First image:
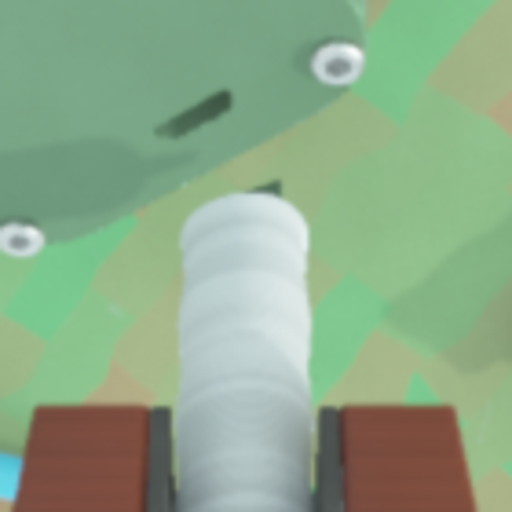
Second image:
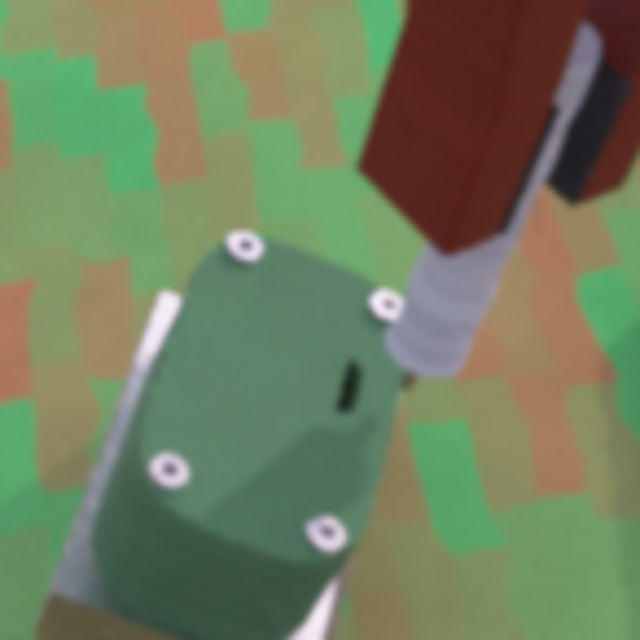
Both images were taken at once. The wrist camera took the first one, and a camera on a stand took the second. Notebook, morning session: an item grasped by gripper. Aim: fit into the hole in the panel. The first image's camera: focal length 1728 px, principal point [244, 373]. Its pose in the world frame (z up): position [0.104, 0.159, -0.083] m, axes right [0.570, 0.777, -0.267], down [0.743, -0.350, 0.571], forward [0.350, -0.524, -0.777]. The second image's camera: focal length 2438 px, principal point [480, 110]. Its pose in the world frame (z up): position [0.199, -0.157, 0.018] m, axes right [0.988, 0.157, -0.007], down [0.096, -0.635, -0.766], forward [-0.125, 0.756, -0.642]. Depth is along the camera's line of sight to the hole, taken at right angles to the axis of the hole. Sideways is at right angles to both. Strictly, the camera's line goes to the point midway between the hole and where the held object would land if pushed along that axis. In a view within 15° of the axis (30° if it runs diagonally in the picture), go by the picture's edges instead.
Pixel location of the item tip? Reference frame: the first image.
[244, 198]
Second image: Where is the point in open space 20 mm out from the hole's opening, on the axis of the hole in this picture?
[402, 299]
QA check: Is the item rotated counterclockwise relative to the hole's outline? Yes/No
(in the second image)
No
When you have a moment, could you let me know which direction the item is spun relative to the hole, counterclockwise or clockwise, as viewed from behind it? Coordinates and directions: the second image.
Clockwise
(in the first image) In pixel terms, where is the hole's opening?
[195, 117]
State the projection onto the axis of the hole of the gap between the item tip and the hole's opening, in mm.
6
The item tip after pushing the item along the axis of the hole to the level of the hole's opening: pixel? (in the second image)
[397, 402]
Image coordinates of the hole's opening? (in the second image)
[350, 387]
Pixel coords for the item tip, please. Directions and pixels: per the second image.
[413, 375]
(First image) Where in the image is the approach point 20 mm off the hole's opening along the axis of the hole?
[187, 275]
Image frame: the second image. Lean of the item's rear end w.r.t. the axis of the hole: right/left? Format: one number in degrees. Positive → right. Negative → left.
-6
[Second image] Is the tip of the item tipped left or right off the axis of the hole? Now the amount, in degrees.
6 degrees right
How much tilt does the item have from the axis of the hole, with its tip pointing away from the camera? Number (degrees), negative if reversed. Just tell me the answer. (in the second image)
-4
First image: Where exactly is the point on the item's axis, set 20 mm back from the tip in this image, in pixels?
[244, 343]
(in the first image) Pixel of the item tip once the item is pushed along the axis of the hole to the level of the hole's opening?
[245, 151]
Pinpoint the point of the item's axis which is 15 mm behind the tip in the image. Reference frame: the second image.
[446, 297]
